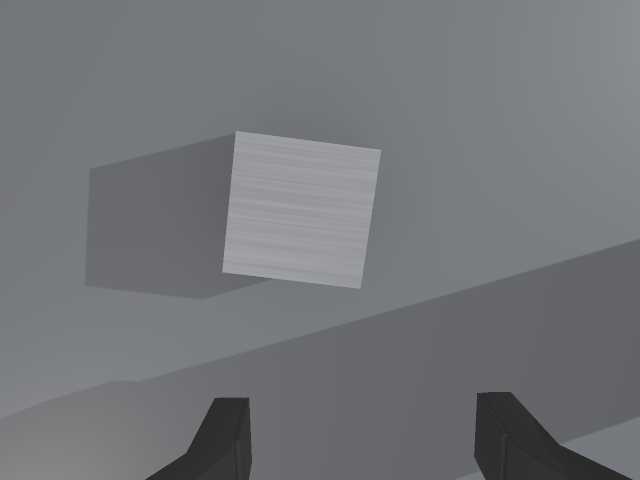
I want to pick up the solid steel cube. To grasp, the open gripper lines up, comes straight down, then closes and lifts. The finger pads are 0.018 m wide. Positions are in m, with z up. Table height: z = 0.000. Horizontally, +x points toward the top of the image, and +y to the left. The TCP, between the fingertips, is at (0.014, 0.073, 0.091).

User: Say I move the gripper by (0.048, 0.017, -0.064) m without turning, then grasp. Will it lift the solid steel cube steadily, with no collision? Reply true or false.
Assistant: true

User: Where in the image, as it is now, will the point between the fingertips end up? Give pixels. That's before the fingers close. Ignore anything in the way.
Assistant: (301, 207)

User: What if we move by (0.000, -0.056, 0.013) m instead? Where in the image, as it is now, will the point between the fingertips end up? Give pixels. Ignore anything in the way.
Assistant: (605, 454)
